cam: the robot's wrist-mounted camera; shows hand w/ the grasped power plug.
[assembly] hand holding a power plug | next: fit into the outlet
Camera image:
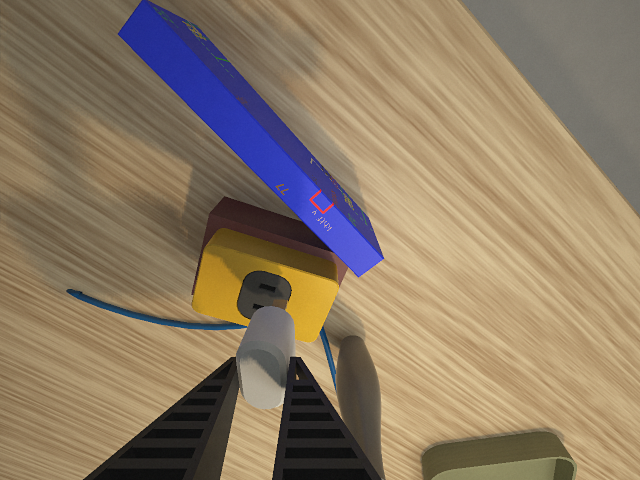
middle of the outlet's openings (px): [263, 298]
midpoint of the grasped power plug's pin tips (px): [281, 312]
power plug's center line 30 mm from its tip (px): [267, 360]
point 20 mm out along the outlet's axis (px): [256, 324]
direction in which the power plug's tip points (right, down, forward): [0.08, -0.40, 0.91]
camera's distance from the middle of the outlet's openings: 16.5 cm
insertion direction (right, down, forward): [0.00, -0.42, 0.91]
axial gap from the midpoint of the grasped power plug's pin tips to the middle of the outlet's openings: 1.18 cm
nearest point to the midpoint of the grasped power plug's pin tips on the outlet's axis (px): [259, 313]
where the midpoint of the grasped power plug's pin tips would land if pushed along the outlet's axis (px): [284, 297]
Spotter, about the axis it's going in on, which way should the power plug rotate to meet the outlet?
Clockwise
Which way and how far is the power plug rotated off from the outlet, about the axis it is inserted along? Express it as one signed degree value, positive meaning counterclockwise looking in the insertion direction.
+19.5°
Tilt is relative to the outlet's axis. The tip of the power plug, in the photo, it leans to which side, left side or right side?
right
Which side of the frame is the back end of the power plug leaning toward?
Left
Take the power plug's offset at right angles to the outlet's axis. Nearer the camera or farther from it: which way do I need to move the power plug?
Farther from it.
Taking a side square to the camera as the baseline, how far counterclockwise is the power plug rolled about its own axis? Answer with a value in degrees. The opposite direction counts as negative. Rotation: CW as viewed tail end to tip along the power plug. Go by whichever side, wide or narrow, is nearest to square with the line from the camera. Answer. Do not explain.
16.6
